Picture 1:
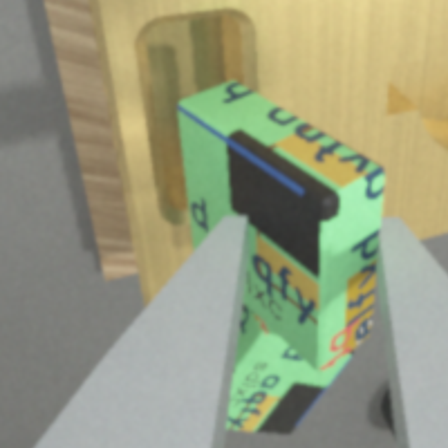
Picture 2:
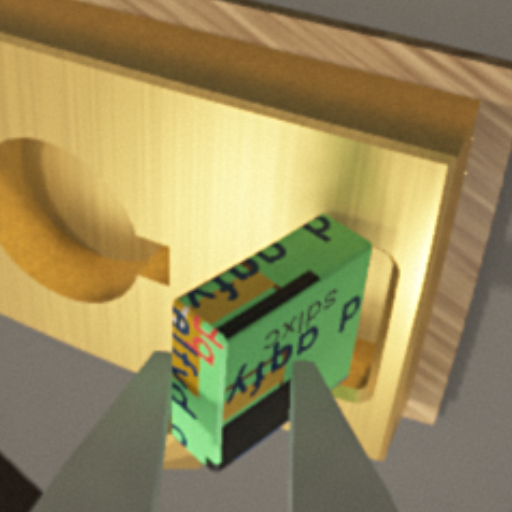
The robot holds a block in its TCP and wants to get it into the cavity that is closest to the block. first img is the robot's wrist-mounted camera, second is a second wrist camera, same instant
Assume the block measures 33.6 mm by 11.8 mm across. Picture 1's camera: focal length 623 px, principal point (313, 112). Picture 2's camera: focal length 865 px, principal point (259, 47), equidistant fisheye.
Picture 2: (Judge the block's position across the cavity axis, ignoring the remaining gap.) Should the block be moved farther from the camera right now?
Yes
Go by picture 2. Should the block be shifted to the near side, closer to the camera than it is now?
No
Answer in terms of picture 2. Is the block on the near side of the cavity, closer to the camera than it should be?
Yes
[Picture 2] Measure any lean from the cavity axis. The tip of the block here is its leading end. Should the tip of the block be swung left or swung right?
It should be swung left.
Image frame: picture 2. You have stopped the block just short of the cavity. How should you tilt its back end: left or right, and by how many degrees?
Right, 21°
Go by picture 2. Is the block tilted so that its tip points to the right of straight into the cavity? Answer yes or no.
yes
